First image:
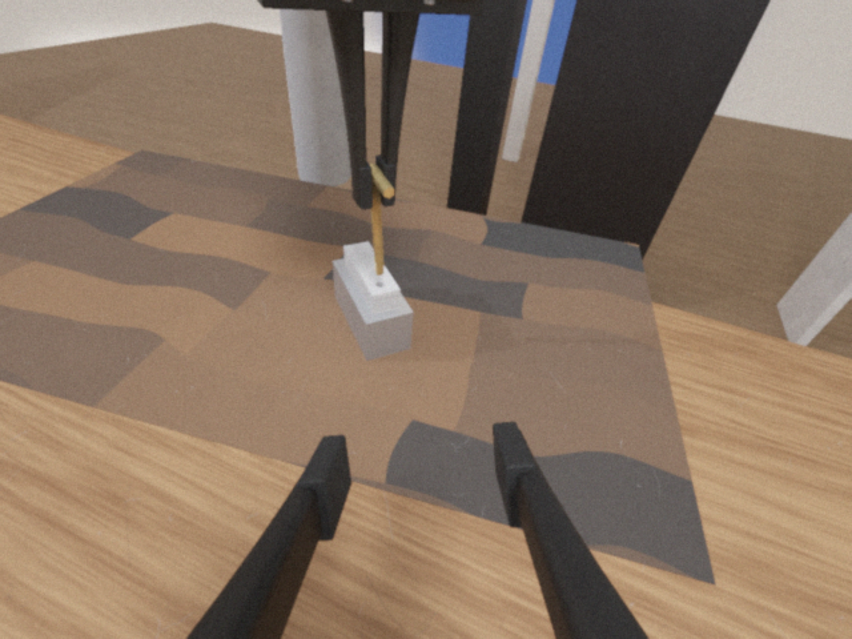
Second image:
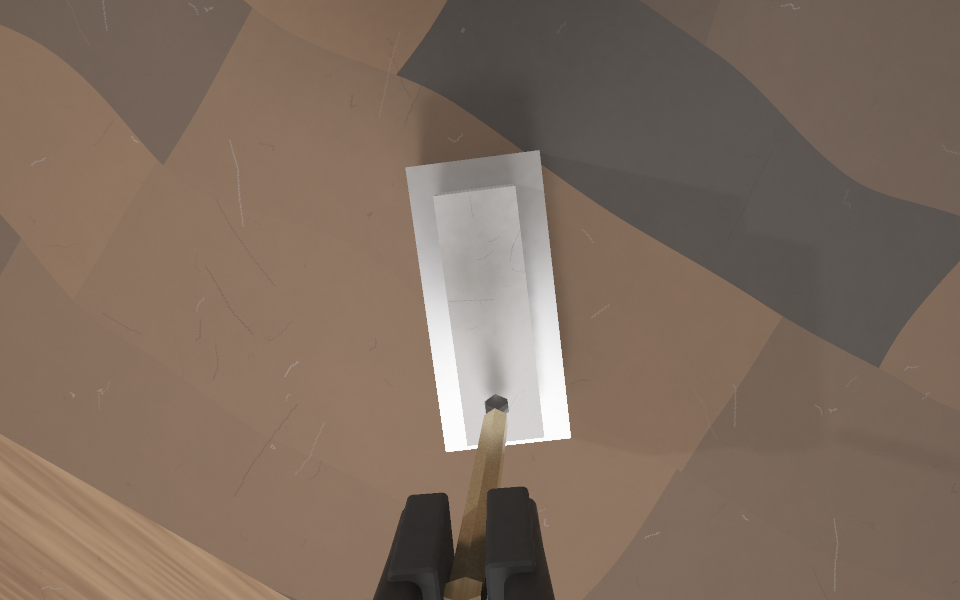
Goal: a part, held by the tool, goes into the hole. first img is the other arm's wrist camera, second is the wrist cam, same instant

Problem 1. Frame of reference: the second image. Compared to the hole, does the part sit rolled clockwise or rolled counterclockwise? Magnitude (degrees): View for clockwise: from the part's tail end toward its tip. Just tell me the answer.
2° clockwise

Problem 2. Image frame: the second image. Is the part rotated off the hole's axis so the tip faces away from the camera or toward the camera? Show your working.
If it were straight, the part would be seen about 20° from end-on
It's seen about 22° from end-on
Its tail end leans 22 - 20 = 2° away from the camera, so its tip points toward the camera
Final answer: Toward

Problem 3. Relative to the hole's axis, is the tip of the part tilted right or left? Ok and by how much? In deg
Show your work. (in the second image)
Tip at (496, 420)
50 mm back along its center line: (477, 531)
If it were straight, that would be at (496, 522)
The difference has a component of 19.0 px left
At about 5.91 px/mm, that's 19.0 / 5.91 = 3.2 mm
Its tail end leans asin(3.2 / 50) = 4° that way, so its tip points right
Final answer: 4° right

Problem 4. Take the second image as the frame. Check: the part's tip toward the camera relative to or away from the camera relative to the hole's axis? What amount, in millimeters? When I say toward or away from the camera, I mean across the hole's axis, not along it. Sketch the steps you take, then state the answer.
The second image: tip at (496, 420), hole at (496, 406)
The first image: tip at (379, 273), hole at (379, 284)
Let g be the gap along the axis, d the offset away from the second image's camera, and s the offset to the right in the second image
s ≈ -0.1 mm
In the second image it looks 3.1 mm out along the axis: 0.32 g + 0.95 d = 3.1
In the first image it looks 7.5 mm out along the axis: 0.79 g - 0.59 d + 0.15 s = 7.5
Solving: g = 9.5 mm, d = 0.0 mm
Final answer: 0.0 mm

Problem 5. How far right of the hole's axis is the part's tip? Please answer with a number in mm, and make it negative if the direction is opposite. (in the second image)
-0.1

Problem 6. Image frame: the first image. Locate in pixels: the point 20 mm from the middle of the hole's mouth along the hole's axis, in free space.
(380, 259)

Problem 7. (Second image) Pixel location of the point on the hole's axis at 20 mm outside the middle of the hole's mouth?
(496, 436)

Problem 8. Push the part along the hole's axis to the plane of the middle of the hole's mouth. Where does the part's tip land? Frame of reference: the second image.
(496, 406)

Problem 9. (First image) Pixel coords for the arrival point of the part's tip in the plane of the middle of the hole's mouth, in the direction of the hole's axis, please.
(379, 284)
